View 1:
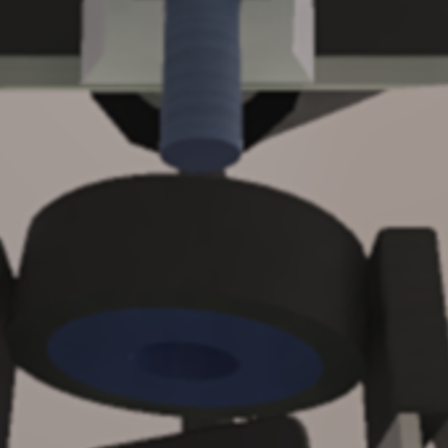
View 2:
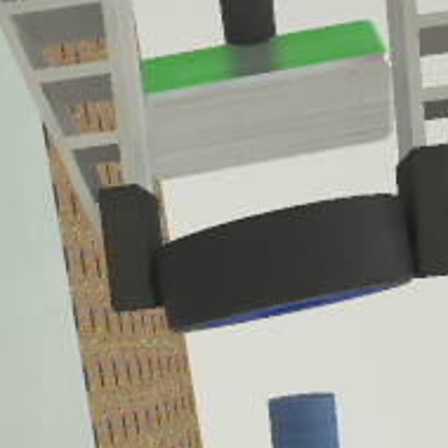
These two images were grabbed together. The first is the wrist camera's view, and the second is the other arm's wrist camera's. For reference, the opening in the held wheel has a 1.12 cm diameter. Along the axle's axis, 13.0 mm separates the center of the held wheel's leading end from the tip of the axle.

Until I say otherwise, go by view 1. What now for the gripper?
Tilt the held wheel's rear end 6° right and 4° farther from the camera, pivoting on its leading end. Shift the held wheel 0.42 cm farther from the camera. Then slide it straight on.
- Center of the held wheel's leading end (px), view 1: [198, 250]
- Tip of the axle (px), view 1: [200, 155]
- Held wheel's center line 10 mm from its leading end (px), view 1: [187, 342]
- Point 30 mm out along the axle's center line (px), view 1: [198, 426]
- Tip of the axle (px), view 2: [300, 397]
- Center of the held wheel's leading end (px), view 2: [290, 308]
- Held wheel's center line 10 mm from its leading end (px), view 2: [277, 241]
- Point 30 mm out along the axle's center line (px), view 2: [280, 189]
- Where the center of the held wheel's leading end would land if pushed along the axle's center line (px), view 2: [299, 394]
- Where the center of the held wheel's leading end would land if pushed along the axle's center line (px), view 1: [199, 140]

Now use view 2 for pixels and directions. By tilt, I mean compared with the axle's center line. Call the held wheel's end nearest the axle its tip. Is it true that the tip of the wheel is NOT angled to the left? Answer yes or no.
yes

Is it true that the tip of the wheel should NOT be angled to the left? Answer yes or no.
no
